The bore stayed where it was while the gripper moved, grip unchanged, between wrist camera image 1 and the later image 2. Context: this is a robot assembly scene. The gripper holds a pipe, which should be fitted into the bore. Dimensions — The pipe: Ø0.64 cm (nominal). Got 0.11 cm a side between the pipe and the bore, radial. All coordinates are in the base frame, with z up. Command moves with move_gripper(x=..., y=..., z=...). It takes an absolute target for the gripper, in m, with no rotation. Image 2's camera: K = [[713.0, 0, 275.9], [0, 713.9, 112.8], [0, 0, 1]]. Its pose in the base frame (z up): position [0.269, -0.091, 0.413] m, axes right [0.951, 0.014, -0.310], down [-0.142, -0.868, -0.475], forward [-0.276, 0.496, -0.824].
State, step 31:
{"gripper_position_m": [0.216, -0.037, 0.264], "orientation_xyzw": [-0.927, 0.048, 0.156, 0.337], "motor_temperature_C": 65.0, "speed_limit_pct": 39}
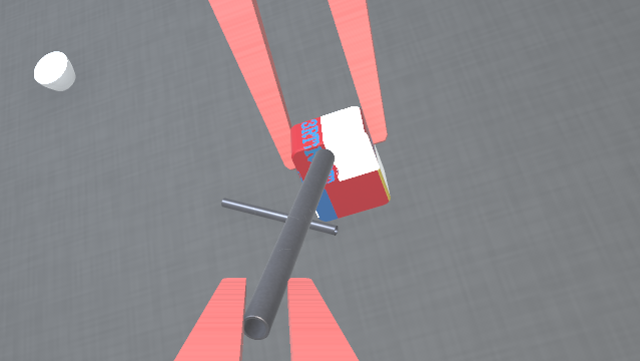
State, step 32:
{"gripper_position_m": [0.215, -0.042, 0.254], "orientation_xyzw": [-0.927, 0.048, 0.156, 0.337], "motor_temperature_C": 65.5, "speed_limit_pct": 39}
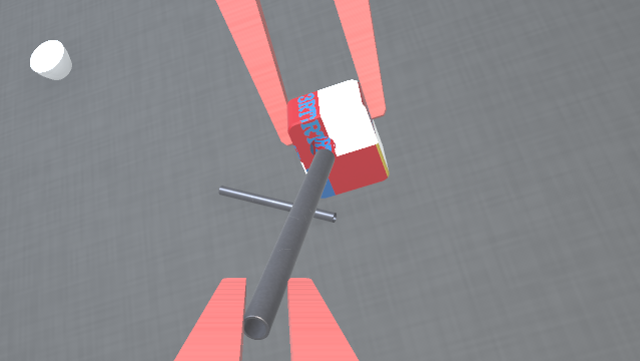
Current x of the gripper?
0.215

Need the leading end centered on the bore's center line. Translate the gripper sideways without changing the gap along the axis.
move_gripper(x=0.214, y=-0.044, z=0.251)
